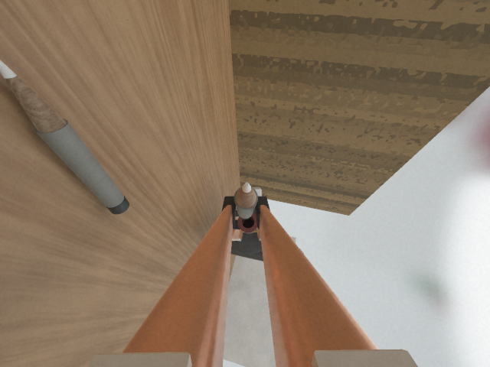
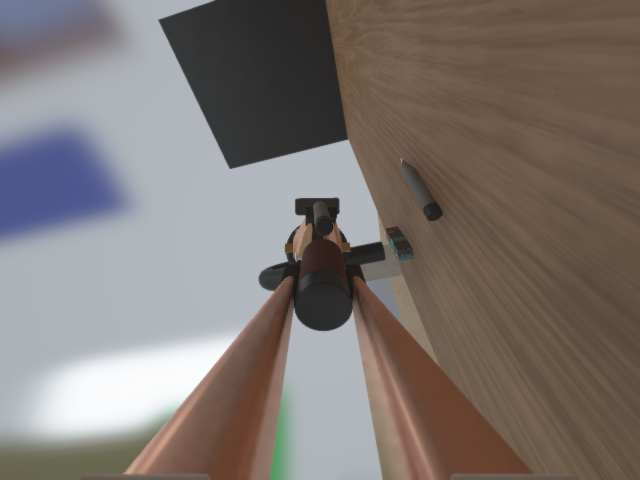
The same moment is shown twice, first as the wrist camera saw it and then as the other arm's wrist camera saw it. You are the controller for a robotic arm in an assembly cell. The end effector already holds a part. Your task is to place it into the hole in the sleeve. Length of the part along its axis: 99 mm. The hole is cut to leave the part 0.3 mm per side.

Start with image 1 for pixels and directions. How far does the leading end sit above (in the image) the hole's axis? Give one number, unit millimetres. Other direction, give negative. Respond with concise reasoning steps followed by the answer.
Leading end at (245, 211), hole at (248, 221)
Gap along the axis ≈ 38.9 mm
Pushed straight in, it lands at (246, 216)
Its miss has a component of 5.1 px toward the top of the picture
Scale that way ≈ 0.93 px/mm
Offset = 5.1 / 0.93 = 5.5 mm
Final answer: 5.5
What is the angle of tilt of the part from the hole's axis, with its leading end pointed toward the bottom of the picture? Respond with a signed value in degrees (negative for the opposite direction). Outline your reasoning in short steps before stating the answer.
Leading end at (245, 211)
50 mm back along its center line: (245, 203)
If it were straight, that would be at (242, 201)
The difference has a component of 1.7 px toward the bottom of the picture
At about 1.53 px/mm, that's 1.7 / 1.53 = 1.1 mm
Its back end leans asin(1.1 / 50) = 1° that way, so its leading end points toward the top of the picture
Final answer: -1
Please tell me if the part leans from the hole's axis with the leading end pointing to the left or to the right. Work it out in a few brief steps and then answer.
Leading end at (245, 211)
50 mm back along its center line: (245, 203)
If it were straight, that would be at (242, 201)
The difference has a component of 3.6 px to the right
At about 1.55 px/mm, that's 3.6 / 1.55 = 2.3 mm
Its back end leans asin(2.3 / 50) = 3° that way, so its leading end points to the left
Final answer: Left
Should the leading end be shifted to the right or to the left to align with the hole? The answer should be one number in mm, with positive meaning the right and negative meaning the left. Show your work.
Leading end at (245, 211), hole at (248, 221)
Gap along the axis ≈ 38.9 mm
Pushed straight in, it lands at (246, 216)
Its miss has a component of 1.6 px to the left
Scale that way ≈ 0.91 px/mm
Offset = 1.6 / 0.91 = 1.8 mm
Final answer: 1.8
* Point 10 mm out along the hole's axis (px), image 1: (247, 221)
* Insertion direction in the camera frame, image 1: [0.04, 0.28, 0.96]
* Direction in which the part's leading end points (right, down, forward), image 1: [-0.01, 0.26, 0.97]
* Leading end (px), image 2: (324, 227)
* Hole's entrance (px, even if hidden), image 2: (322, 257)
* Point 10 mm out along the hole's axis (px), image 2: (322, 250)
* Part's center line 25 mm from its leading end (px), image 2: (322, 219)
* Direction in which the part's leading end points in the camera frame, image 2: [0.05, 0.33, -0.94]
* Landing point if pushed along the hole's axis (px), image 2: (325, 248)
